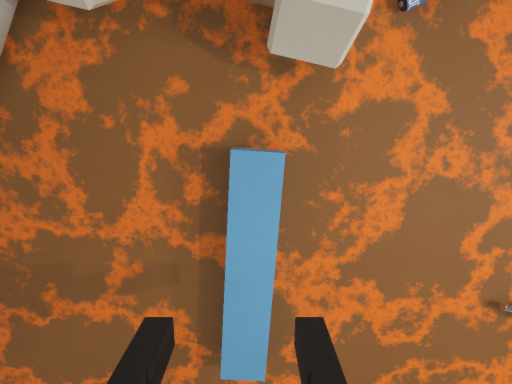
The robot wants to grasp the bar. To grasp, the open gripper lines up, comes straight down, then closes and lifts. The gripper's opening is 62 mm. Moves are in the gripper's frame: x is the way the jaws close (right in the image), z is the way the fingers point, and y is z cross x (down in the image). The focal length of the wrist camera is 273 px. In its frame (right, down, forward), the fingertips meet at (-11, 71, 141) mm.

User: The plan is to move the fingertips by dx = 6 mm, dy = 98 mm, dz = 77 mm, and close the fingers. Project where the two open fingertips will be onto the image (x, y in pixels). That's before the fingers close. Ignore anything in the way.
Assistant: (213, 362) and (284, 362)

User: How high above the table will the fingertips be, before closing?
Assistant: 10 mm

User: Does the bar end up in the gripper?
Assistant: Yes
